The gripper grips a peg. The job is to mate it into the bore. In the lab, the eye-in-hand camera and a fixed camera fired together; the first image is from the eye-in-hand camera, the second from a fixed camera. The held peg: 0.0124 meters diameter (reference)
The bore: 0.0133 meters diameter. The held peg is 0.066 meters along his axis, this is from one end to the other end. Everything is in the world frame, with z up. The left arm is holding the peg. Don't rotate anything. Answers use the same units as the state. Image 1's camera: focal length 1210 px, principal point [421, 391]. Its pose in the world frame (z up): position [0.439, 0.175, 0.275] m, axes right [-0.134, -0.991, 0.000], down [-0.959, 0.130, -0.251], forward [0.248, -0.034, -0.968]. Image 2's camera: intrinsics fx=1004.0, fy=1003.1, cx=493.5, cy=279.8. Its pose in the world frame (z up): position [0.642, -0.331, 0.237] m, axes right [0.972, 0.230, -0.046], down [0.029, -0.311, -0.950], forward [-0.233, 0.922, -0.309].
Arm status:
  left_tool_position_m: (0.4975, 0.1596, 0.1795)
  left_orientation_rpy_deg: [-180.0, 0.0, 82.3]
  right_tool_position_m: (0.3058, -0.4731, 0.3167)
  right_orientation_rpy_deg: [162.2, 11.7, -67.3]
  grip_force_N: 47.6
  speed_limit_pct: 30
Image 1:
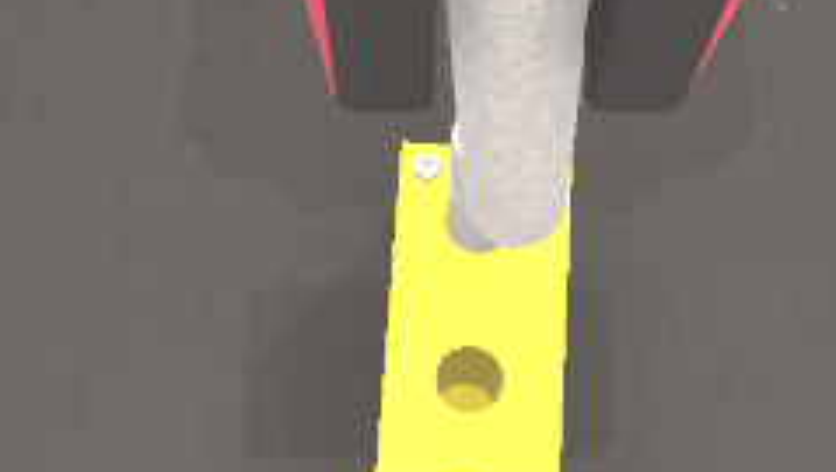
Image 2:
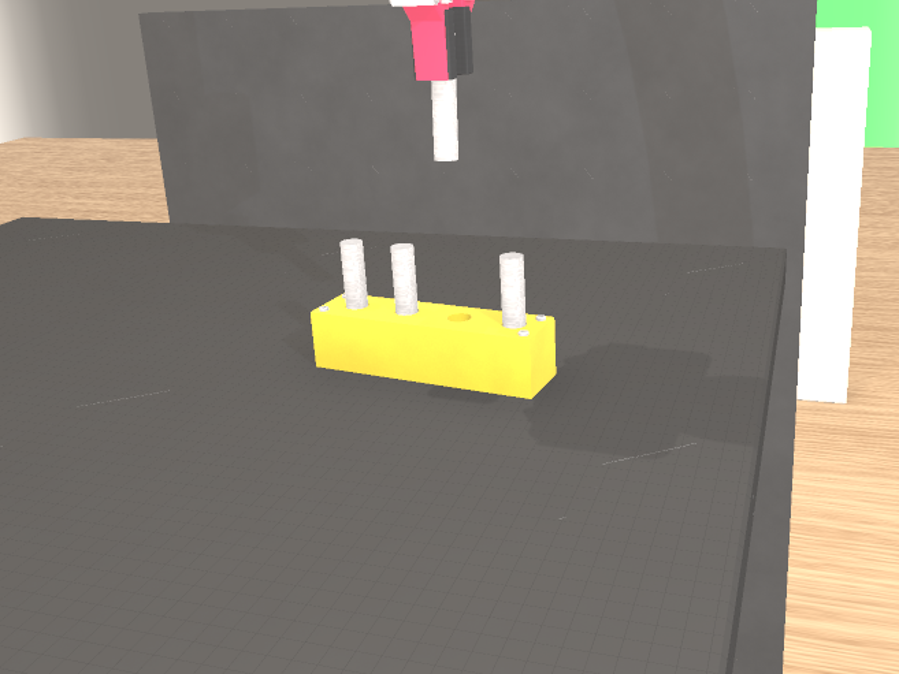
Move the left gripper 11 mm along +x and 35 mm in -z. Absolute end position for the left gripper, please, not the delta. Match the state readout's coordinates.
(0.5085, 0.1596, 0.1445)
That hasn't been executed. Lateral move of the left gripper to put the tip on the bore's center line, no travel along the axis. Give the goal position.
(0.4986, 0.1618, 0.1795)
